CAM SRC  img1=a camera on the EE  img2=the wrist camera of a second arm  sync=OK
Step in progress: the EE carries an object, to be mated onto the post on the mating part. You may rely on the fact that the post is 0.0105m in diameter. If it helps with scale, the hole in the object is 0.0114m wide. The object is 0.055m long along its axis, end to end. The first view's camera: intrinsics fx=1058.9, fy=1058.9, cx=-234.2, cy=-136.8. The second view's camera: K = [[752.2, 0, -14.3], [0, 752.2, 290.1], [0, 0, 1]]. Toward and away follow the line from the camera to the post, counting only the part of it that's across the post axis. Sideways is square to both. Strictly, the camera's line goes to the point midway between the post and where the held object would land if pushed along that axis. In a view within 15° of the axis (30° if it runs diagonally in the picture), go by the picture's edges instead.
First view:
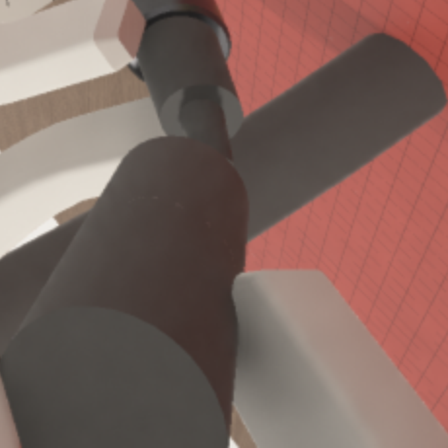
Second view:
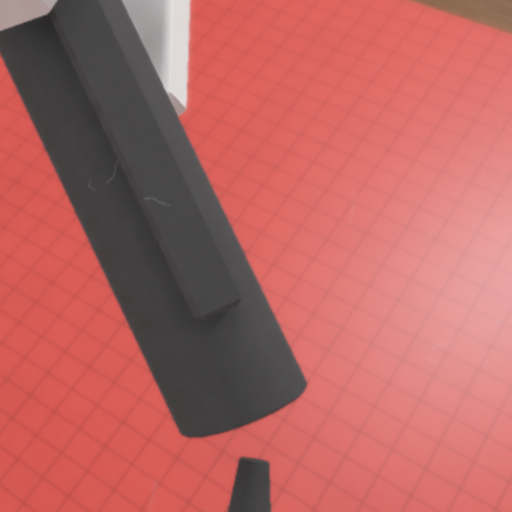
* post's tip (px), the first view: (219, 168)
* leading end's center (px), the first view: (178, 200)
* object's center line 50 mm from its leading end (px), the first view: (115, 391)
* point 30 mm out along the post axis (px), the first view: (302, 403)
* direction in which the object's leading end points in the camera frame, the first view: [0.43, 0.04, 0.90]
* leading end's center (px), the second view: (242, 409)
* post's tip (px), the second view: (254, 459)
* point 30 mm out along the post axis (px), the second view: (279, 189)
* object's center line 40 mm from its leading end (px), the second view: (78, 67)
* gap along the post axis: 5.7 mm
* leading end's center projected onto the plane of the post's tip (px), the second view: (237, 464)
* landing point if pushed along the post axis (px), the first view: (168, 165)
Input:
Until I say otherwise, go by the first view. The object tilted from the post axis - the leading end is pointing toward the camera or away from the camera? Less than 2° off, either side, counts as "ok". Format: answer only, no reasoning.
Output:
away
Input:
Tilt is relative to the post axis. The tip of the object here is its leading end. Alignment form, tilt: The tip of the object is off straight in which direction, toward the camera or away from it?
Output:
The tip is off straight by 30.3° away from the camera.
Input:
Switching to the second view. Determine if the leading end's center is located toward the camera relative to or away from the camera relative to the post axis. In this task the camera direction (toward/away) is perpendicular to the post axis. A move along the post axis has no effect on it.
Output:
toward
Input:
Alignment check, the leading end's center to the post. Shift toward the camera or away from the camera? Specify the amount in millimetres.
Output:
away, 5.2 mm
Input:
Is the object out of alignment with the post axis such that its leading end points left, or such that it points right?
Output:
right
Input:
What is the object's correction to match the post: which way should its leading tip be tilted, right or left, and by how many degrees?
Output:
Left, 29.3 degrees
